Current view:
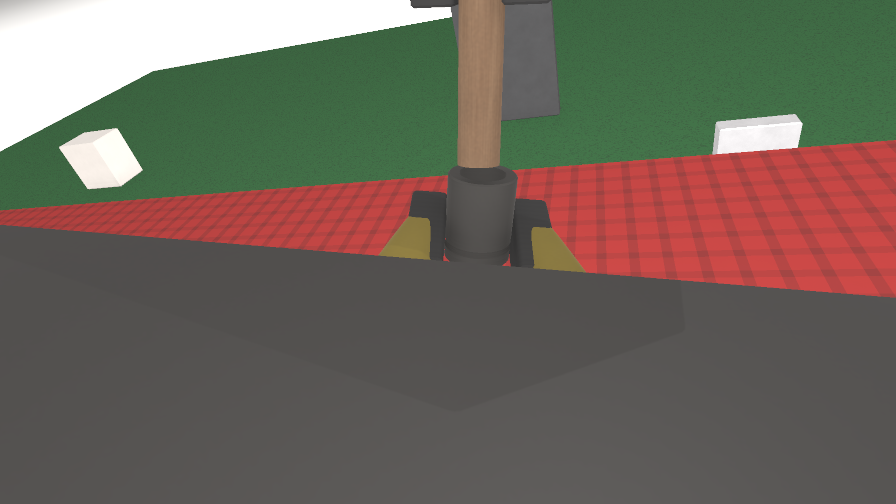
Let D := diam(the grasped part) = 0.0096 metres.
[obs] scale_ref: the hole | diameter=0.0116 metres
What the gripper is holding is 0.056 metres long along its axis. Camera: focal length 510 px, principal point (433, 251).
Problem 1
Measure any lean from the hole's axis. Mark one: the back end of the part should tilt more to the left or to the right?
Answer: right
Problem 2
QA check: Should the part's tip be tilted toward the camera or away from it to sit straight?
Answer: The tip should be tilted 8° away from the camera.
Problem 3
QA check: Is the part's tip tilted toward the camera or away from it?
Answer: The tip is tilted 8° toward the camera.
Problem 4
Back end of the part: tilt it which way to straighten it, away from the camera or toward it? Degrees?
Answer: Toward the camera, 8°
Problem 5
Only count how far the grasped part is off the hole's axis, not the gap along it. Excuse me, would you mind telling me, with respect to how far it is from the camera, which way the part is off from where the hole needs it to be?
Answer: Too near the camera
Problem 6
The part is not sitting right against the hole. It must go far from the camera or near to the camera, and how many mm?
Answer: Far from the camera, by 6.7 mm.
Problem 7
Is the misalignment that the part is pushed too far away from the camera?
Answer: No
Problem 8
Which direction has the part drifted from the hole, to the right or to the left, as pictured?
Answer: It has drifted to the left.
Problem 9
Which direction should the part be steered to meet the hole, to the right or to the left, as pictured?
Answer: It should be steered to the right.
